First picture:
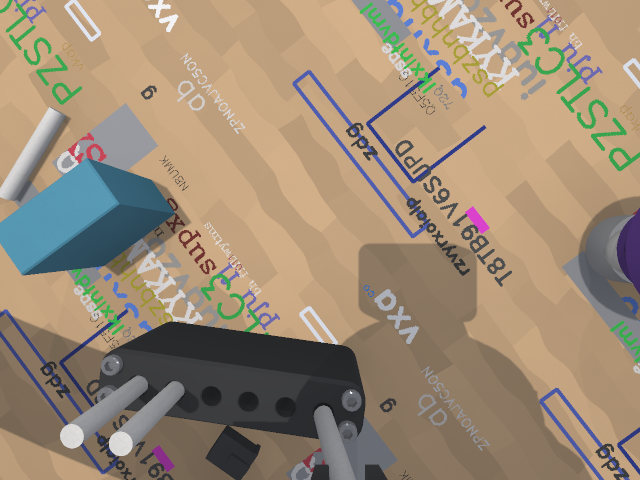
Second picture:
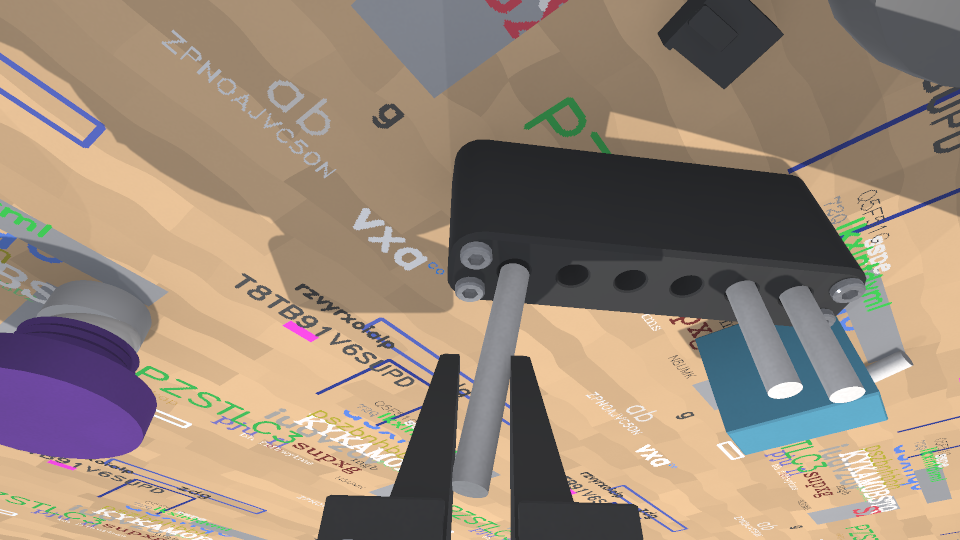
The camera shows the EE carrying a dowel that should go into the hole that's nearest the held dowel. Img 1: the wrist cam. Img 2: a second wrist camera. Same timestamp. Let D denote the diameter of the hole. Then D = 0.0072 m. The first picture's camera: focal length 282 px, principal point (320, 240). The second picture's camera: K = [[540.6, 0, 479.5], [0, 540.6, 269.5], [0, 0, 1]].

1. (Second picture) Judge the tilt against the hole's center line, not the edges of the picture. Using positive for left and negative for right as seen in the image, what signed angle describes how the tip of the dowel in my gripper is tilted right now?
-11.6°
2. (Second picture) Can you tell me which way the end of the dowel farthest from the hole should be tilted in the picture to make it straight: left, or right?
Right
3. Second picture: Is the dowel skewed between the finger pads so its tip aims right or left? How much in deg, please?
Right, 9.9 deg
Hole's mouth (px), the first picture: (323, 413)
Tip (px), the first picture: (322, 415)
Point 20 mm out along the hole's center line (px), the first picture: (321, 456)
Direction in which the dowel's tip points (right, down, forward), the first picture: [-0.17, 0.00, 0.99]
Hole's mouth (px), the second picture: (514, 270)
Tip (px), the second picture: (514, 273)
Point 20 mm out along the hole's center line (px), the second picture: (518, 344)
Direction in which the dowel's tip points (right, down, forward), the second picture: [0.20, -0.72, 0.67]
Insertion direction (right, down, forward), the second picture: [0.00, -0.73, 0.68]
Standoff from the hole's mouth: 0.8 mm
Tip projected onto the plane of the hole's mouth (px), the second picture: (514, 271)
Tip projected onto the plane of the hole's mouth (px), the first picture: (322, 413)
